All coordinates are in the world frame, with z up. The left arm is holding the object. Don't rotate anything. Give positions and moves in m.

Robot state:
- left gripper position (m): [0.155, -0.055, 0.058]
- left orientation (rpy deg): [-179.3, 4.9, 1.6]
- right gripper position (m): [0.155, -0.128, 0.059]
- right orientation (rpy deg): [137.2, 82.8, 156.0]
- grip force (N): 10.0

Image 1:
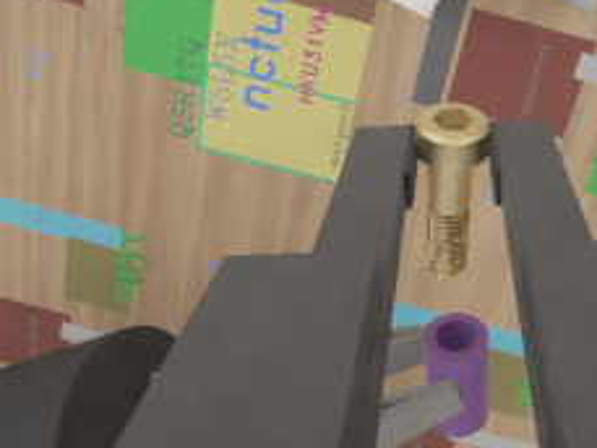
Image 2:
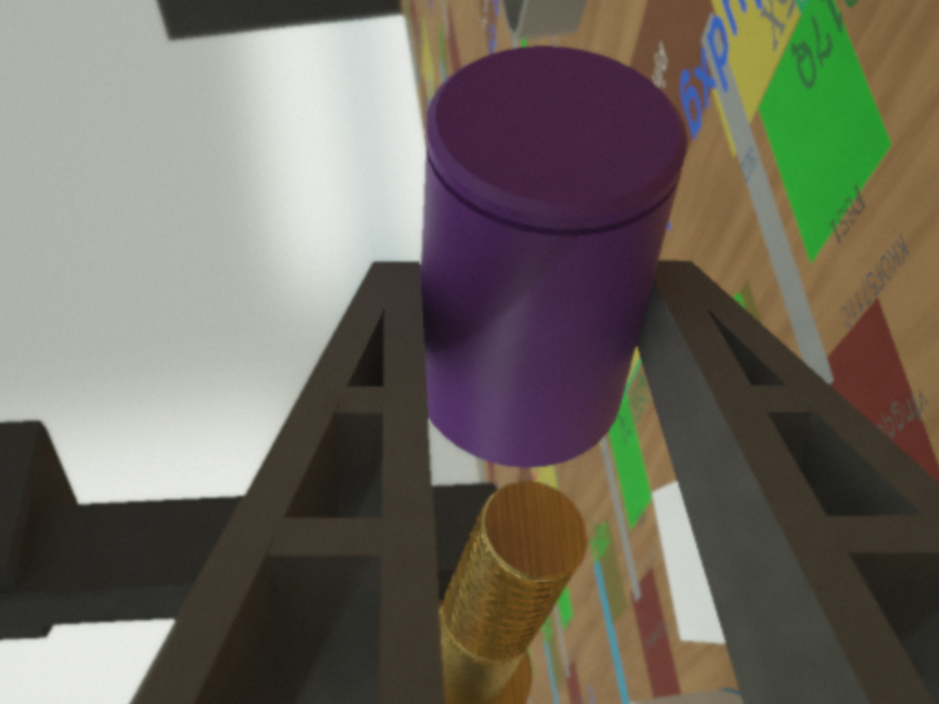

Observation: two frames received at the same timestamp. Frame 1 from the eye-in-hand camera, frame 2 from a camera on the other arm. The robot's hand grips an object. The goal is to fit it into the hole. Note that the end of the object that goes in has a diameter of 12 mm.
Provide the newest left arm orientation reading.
[-179.3, 4.9, 1.6]
